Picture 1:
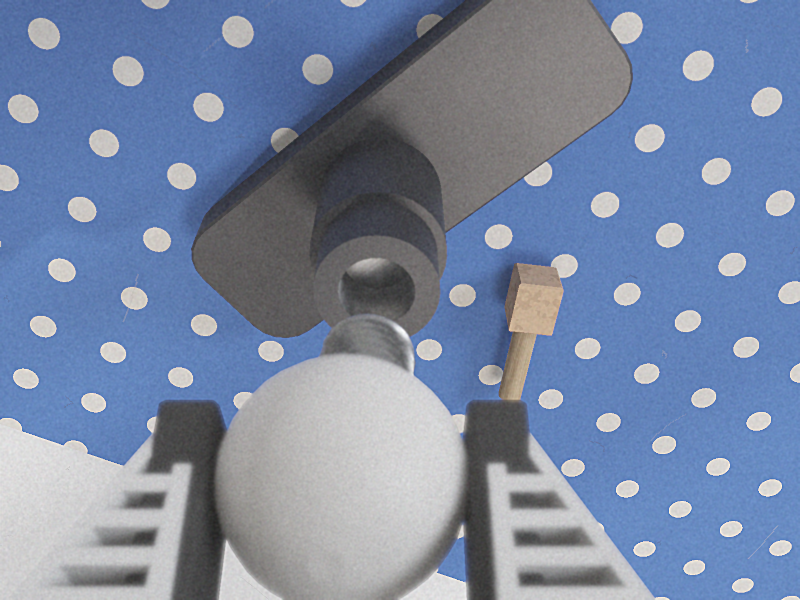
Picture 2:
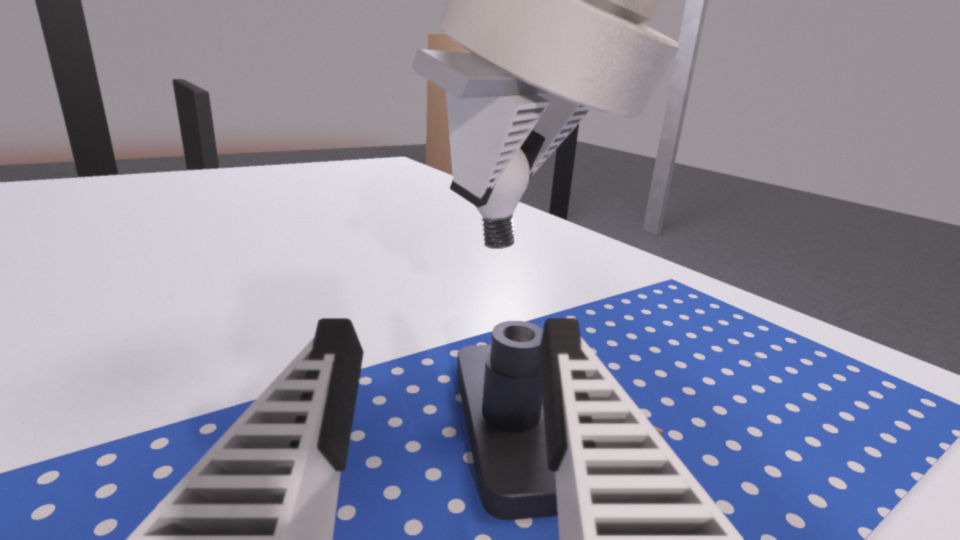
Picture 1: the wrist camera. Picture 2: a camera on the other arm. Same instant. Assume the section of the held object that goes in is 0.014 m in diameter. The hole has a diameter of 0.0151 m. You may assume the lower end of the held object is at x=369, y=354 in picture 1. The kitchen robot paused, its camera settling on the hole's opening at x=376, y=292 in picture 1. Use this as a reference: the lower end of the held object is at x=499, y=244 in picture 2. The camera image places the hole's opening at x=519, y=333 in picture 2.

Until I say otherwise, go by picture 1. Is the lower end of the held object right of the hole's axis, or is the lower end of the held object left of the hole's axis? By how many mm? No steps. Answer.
0.8 mm left
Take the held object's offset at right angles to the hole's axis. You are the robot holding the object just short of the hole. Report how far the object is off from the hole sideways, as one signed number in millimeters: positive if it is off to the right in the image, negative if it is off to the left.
-0.8 mm
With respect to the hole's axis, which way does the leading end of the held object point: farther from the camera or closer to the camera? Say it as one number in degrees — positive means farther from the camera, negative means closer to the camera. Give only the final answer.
7
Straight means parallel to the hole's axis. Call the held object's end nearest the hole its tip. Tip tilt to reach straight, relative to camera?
7° toward the camera.
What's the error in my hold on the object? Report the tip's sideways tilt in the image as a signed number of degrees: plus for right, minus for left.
4°
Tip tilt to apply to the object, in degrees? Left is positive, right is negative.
+4°
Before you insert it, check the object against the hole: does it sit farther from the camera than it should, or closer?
Closer
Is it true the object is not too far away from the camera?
Yes
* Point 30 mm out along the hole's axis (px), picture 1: x=372, y=385
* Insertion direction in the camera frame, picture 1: [0.00, -0.52, 0.85]
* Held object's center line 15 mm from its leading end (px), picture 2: x=497, y=211
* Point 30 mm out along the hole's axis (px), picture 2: x=525, y=273
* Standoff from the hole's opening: 40.4 mm
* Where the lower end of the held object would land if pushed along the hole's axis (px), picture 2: x=492, y=324
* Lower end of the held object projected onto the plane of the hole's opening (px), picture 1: x=375, y=229
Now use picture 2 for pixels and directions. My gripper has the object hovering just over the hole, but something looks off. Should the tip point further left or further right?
Further left.
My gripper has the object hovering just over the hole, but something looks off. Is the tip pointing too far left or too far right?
Too far right.
